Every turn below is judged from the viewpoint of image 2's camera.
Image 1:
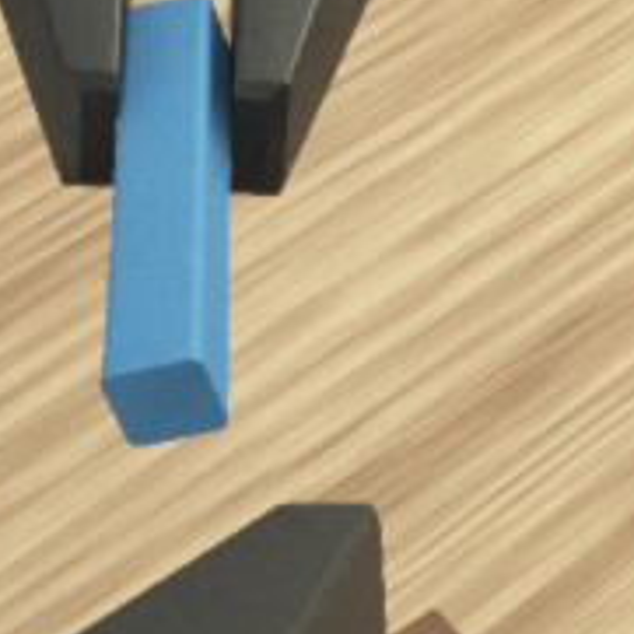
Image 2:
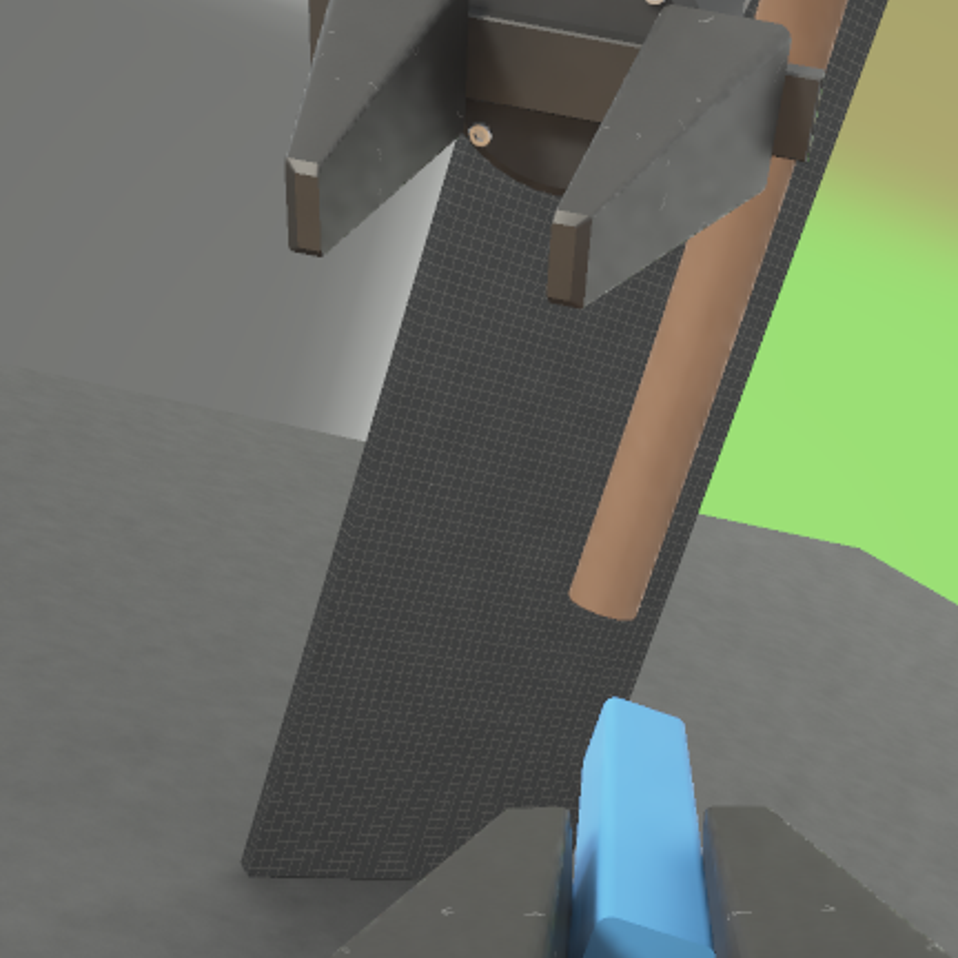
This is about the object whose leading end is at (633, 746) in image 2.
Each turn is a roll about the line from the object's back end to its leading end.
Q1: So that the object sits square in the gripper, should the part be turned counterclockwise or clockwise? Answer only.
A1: counterclockwise
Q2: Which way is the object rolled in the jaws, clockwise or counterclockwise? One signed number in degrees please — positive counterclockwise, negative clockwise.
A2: -20
